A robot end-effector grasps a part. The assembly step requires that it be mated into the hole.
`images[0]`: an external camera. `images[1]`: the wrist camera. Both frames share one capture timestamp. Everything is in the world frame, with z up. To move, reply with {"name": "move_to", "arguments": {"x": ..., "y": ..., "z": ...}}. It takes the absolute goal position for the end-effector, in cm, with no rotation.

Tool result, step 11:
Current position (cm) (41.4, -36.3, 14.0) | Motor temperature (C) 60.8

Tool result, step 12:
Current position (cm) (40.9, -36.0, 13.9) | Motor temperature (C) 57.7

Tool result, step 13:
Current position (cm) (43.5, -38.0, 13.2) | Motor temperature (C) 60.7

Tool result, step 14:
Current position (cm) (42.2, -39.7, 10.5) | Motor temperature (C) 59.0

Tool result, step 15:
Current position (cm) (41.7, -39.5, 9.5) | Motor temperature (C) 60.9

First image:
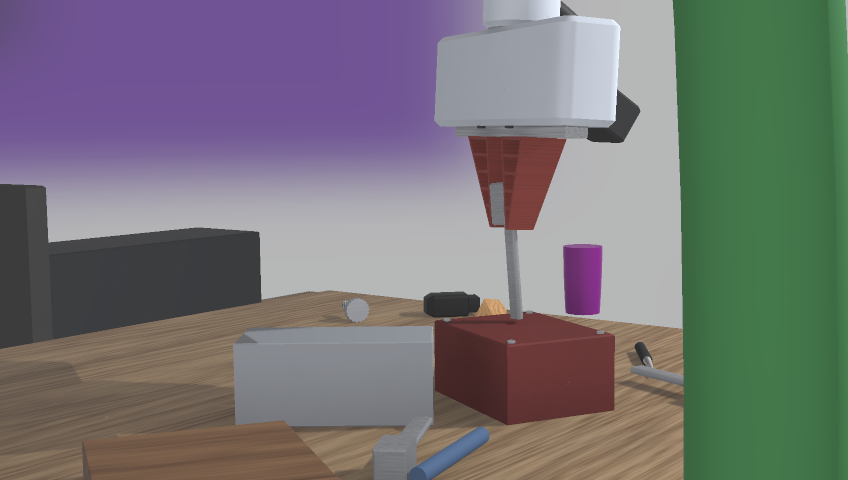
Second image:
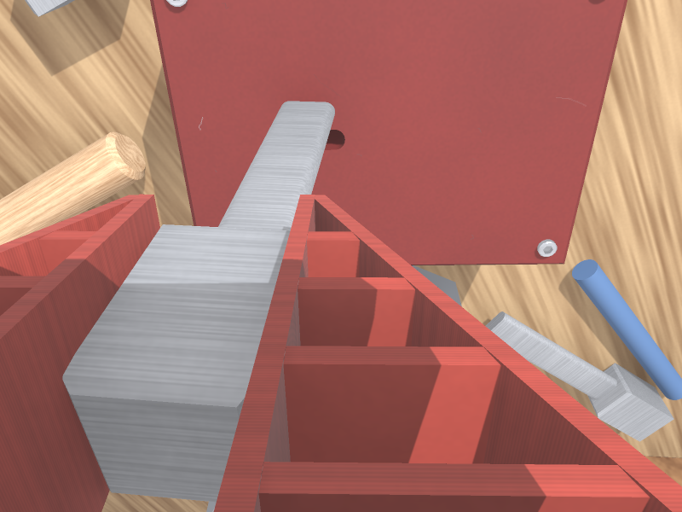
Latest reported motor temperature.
60.9 C
